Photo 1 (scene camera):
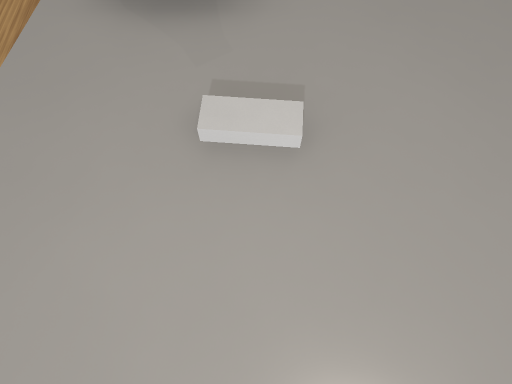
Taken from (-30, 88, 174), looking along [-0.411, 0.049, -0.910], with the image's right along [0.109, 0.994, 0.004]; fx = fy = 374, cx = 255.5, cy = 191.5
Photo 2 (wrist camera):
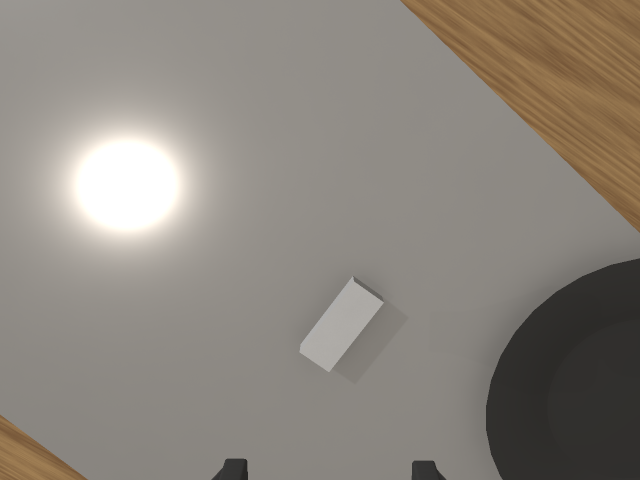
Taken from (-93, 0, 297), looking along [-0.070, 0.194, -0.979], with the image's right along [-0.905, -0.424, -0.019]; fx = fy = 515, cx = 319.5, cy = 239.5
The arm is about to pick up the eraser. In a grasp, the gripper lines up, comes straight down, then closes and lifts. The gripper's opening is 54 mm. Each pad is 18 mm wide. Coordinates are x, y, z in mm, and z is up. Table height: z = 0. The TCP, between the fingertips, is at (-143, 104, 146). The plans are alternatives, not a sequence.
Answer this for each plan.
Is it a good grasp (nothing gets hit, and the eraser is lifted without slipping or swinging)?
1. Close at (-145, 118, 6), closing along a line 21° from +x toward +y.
Yes.
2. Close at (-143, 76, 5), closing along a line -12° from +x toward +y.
Yes.
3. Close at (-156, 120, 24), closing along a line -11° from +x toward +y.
No.
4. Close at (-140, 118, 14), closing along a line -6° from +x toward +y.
No.
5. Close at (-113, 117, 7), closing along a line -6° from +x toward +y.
No.
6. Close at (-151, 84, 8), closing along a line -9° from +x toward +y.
Yes.
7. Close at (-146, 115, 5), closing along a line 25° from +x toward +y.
Yes.
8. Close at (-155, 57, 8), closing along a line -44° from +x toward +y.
No.
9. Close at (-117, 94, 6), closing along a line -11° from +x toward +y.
No.
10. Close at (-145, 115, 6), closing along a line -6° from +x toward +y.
Yes.
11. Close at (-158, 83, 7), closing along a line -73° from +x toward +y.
No.
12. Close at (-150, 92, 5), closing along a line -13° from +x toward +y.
Yes.
